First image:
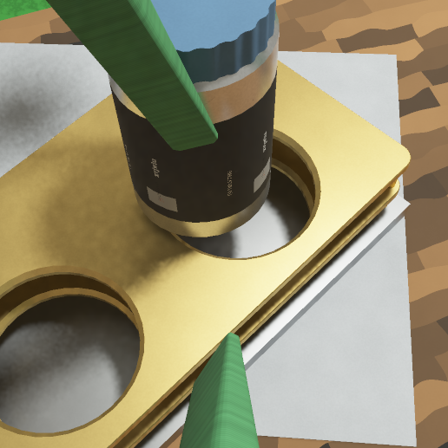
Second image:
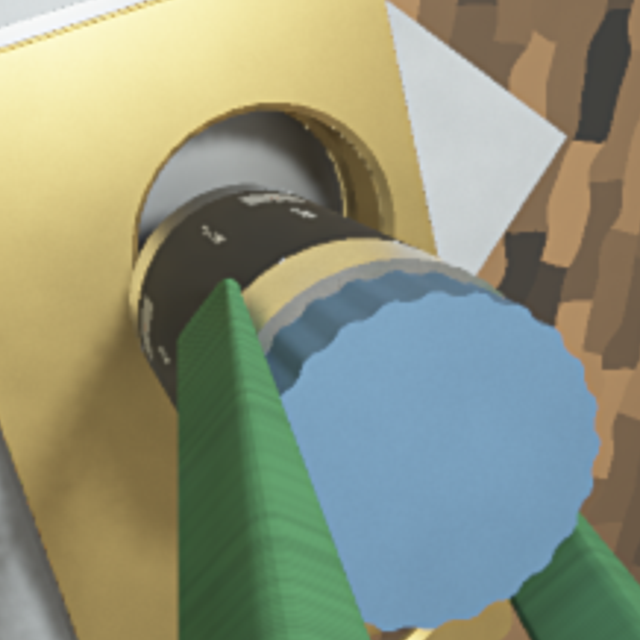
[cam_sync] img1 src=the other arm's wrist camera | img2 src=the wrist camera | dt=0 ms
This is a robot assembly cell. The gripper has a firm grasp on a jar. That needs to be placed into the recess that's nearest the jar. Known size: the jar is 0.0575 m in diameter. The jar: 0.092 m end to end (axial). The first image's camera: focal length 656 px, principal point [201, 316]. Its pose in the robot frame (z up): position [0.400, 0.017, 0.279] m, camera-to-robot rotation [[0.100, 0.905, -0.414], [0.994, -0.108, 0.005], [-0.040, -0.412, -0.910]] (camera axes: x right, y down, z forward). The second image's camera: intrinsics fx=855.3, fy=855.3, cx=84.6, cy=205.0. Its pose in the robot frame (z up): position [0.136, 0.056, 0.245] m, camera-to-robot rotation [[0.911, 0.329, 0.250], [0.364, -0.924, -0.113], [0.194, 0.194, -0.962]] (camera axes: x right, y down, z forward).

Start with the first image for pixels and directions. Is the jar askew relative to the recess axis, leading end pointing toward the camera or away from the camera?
Toward
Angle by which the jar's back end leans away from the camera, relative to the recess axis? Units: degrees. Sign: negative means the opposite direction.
3.2
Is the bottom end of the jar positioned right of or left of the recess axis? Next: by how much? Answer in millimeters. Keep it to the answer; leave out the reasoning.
Left, 14.8 mm
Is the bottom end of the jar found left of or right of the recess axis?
Left
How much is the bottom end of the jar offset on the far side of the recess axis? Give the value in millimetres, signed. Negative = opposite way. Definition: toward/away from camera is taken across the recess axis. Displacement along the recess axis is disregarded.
1.1
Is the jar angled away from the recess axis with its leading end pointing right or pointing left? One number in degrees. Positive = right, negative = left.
0.7
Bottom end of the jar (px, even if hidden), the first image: [202, 183]
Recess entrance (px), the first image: [236, 187]
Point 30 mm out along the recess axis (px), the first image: [237, 141]
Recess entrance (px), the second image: [267, 242]
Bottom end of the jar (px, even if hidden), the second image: [239, 294]
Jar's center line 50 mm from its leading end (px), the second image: [319, 365]
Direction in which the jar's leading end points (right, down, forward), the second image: [-0.14, -0.18, 0.97]
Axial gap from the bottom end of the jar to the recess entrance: 1.7 mm
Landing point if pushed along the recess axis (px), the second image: [236, 292]
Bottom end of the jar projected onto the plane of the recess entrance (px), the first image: [202, 186]
